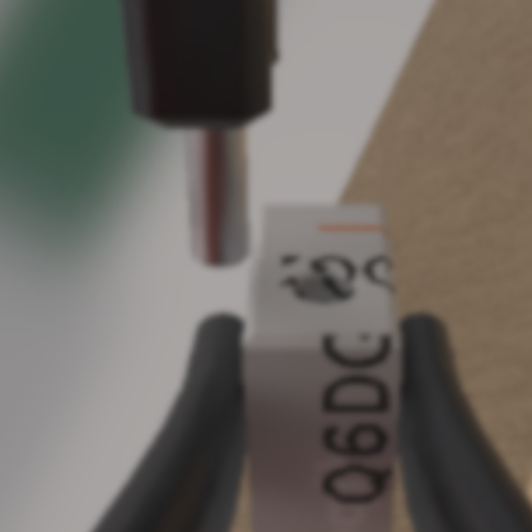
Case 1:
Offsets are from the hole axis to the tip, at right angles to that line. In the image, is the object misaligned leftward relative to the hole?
Yes
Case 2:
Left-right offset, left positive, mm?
12.5 mm
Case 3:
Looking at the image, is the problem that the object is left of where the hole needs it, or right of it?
It's left of it.
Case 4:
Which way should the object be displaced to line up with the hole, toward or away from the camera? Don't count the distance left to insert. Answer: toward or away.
toward
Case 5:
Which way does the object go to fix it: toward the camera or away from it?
Toward the camera, 4.8 mm.
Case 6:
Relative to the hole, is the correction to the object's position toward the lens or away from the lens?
Toward the lens
